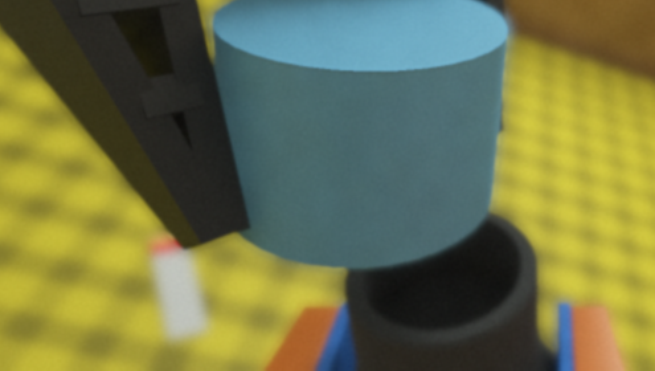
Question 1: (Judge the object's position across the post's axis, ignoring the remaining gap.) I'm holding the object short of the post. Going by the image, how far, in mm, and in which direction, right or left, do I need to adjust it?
7.3 mm, right
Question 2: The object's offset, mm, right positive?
-7.3 mm
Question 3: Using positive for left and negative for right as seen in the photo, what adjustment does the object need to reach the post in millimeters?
-7.3 mm
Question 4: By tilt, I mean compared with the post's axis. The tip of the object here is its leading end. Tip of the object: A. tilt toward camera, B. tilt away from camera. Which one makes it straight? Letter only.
B
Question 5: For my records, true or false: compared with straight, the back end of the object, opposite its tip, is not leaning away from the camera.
False
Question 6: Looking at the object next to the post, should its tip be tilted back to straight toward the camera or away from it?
Its tip should be tilted back away from the camera.
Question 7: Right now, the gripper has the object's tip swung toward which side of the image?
Left
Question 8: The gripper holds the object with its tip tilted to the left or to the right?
The tip is tilted to the left.
